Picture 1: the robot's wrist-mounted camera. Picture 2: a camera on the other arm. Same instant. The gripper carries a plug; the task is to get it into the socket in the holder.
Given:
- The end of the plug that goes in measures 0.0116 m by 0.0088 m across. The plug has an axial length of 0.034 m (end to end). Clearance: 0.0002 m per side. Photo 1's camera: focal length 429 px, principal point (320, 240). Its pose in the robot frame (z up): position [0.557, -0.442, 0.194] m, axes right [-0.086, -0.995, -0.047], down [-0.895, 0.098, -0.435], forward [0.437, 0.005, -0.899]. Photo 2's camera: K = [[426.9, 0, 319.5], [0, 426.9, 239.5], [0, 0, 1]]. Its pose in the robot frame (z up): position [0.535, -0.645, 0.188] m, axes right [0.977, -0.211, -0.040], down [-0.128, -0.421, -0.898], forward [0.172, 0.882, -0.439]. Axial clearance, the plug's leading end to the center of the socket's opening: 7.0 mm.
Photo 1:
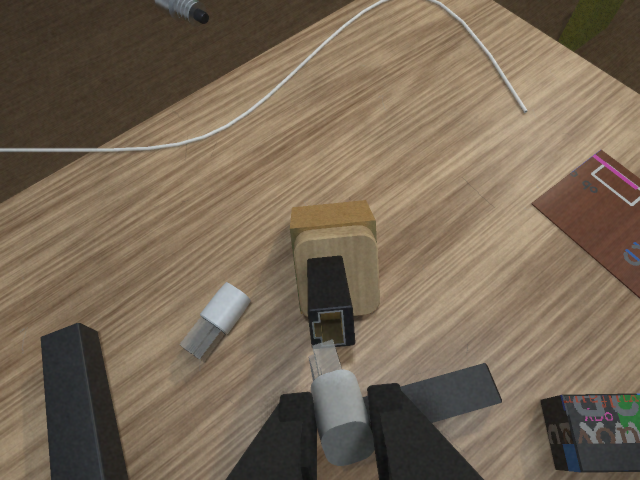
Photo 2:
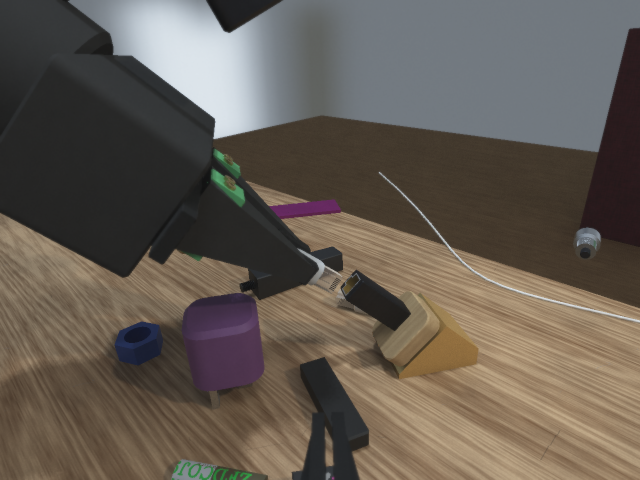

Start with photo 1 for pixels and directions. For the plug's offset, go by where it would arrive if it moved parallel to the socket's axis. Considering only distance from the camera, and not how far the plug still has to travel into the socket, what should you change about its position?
Move it closer to the camera
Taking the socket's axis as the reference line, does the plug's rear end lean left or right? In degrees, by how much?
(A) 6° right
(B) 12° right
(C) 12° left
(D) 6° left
A
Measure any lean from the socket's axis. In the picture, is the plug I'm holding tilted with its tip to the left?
Yes
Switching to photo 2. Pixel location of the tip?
(335, 283)
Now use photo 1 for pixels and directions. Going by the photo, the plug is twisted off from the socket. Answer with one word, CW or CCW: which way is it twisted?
CCW
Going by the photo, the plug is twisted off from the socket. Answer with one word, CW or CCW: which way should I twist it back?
CW
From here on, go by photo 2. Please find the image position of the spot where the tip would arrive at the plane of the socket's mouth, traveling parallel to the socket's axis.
(343, 289)
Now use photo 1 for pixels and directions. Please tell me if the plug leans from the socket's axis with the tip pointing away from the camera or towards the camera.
towards
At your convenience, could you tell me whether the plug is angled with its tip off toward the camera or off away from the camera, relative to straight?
Toward
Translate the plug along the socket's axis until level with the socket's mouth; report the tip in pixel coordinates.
(326, 343)
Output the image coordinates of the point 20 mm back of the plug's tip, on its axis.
(338, 403)
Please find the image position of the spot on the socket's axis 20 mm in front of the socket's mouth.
(336, 367)
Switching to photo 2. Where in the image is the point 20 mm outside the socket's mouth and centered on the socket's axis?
(325, 267)
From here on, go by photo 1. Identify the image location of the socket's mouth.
(331, 328)
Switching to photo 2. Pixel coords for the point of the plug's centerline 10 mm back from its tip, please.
(322, 276)
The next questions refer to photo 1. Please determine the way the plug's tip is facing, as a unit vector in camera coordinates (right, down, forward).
[-0.14, -0.39, 0.91]
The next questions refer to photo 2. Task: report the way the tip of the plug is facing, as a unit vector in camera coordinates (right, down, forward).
[0.74, 0.44, 0.51]
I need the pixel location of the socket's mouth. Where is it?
(351, 284)
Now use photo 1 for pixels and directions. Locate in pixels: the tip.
(327, 356)
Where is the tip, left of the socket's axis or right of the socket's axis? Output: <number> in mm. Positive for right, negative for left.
-2.3
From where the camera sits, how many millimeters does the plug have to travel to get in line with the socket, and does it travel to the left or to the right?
2.3 mm, to the right
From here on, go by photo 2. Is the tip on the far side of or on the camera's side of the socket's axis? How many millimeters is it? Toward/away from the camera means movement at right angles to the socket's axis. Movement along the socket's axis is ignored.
3.8 mm to the far side
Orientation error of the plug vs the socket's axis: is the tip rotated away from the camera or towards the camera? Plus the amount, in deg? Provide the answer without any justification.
5° away
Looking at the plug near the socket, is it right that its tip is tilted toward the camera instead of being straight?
No
